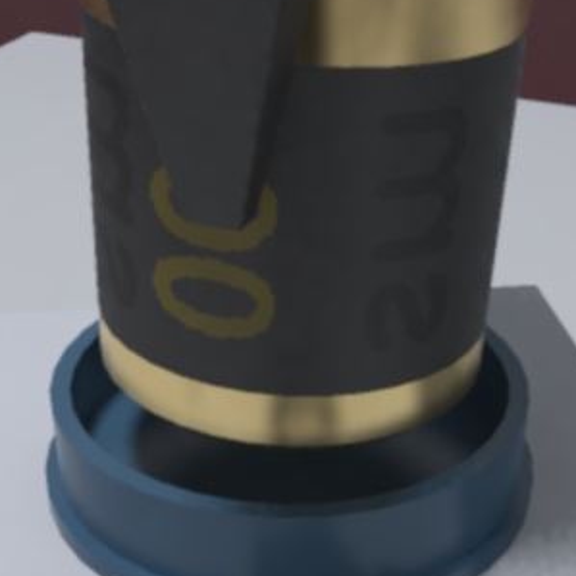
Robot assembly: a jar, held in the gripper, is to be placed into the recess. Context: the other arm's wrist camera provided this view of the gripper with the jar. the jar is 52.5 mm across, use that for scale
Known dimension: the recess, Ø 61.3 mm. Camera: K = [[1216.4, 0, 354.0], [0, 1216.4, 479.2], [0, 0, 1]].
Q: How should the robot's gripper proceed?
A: It's lined up and straight, so slide it straight in.
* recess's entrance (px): (291, 374)
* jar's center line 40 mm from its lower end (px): (303, 67)
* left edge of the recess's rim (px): (72, 373)
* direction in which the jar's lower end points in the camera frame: [-0.06, 0.82, 0.57]
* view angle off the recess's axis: 59.5°
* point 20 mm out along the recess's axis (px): (292, 243)
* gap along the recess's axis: 2.4 mm
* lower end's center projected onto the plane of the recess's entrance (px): (291, 370)
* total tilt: 2.0°
